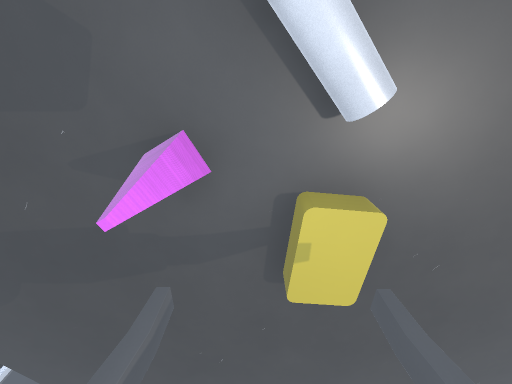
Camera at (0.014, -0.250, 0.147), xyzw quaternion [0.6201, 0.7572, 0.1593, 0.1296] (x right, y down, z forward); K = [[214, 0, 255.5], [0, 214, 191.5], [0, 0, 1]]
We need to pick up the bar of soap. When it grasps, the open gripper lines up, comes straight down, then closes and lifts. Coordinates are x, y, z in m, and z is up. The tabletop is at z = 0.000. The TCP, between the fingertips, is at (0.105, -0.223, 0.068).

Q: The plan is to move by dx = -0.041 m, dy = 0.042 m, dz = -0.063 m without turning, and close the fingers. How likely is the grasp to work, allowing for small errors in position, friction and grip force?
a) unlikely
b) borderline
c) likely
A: a

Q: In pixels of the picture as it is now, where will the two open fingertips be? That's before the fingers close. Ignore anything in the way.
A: (264, 191) and (406, 192)

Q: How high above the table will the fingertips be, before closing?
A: 0.005 m

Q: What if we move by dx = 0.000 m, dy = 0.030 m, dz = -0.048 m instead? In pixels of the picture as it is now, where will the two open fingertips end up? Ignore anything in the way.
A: (237, 247) and (379, 248)
